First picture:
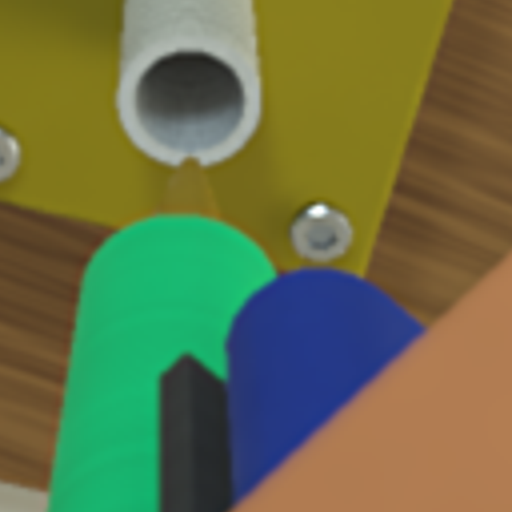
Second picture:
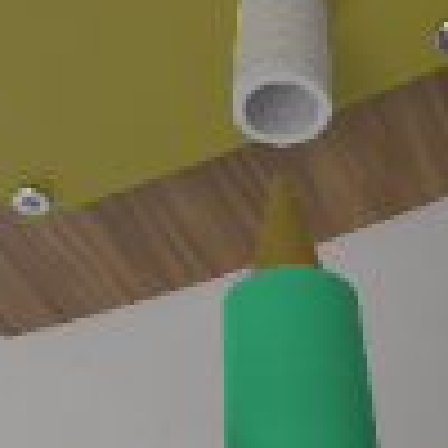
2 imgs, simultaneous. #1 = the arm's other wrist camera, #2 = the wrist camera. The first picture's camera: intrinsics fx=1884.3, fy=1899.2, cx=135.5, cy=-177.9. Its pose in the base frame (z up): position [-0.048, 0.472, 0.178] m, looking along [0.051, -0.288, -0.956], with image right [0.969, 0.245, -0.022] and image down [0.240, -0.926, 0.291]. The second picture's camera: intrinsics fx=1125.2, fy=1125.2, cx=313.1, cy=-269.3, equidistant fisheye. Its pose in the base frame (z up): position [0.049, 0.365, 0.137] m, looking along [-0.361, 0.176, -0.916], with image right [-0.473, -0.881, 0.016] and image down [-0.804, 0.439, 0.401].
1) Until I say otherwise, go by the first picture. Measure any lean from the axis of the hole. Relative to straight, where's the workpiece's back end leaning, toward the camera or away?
It's leaning away from the camera.

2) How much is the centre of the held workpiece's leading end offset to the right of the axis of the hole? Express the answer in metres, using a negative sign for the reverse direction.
0.0000

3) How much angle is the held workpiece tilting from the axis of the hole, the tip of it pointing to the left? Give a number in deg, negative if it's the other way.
-2

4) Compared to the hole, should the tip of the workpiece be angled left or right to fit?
Left.
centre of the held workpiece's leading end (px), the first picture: (190, 166)
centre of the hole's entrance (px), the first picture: (189, 101)
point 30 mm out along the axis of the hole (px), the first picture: (192, 301)
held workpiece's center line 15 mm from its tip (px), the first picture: (182, 278)
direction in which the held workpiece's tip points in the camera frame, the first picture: [0.06, -0.33, 0.94]
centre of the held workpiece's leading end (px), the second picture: (280, 178)
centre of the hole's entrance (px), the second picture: (281, 110)
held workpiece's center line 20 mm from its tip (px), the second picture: (291, 324)
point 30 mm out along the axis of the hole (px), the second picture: (279, 315)
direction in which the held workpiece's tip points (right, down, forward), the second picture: [-0.07, -0.40, 0.91]
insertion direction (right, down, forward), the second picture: [-0.02, -0.40, 0.92]
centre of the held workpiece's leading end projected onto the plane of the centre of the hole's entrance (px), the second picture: (281, 110)
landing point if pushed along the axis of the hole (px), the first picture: (189, 101)
